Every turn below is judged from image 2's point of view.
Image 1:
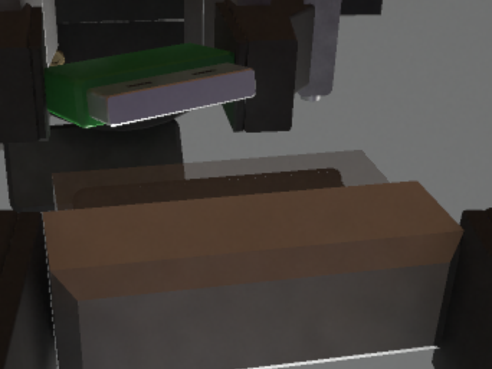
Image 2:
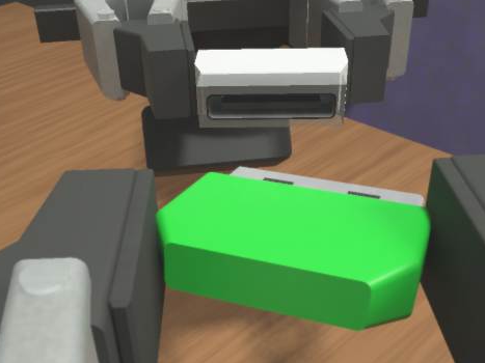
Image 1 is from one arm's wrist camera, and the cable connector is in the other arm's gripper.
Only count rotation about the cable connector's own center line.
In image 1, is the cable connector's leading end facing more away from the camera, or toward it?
Toward

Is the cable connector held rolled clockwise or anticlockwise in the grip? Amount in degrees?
Clockwise, 4 degrees
